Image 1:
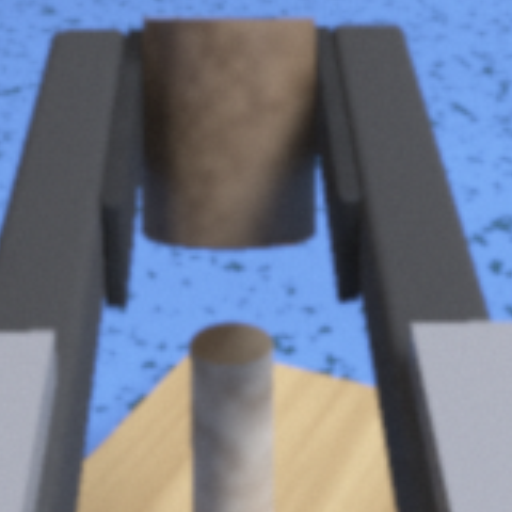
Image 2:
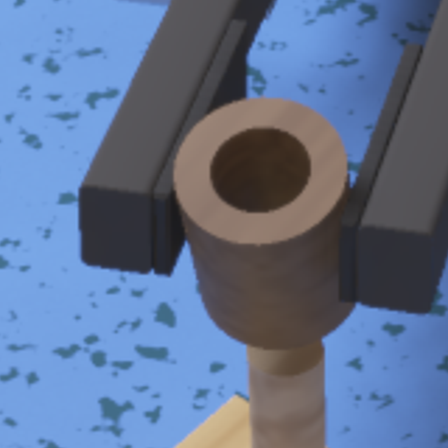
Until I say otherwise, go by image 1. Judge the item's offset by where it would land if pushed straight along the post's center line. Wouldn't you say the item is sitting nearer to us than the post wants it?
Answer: No
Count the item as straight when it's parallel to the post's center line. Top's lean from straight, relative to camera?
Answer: 17° away from the camera.
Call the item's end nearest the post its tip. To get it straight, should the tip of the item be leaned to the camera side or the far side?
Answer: Lean it 17° to the far side.
